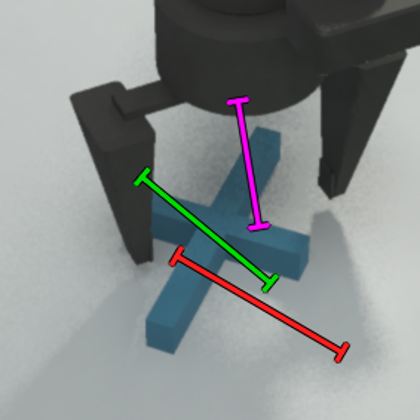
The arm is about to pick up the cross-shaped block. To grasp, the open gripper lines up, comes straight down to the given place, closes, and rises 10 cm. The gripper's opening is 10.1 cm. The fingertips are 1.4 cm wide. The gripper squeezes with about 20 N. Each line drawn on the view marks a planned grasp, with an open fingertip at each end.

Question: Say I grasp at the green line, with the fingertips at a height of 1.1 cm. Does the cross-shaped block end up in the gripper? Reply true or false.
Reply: true
